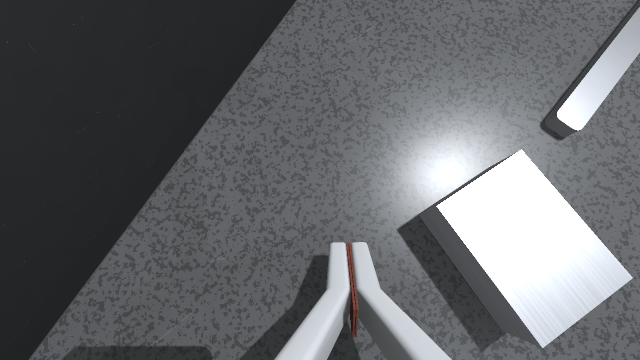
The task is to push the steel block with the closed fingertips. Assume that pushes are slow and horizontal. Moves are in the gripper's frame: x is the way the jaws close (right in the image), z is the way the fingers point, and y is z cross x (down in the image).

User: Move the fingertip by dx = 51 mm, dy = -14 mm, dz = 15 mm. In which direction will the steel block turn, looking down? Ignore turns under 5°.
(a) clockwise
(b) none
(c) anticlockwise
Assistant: a
